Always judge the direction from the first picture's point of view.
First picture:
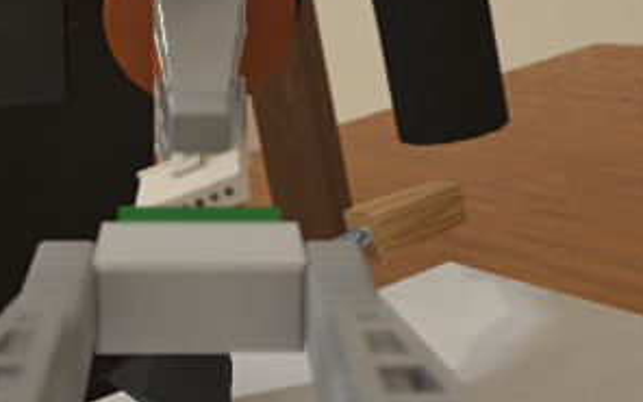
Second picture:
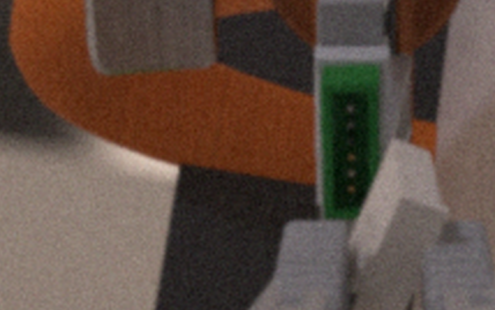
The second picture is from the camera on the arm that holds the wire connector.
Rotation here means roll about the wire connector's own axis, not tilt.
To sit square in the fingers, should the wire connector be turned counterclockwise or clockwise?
clockwise
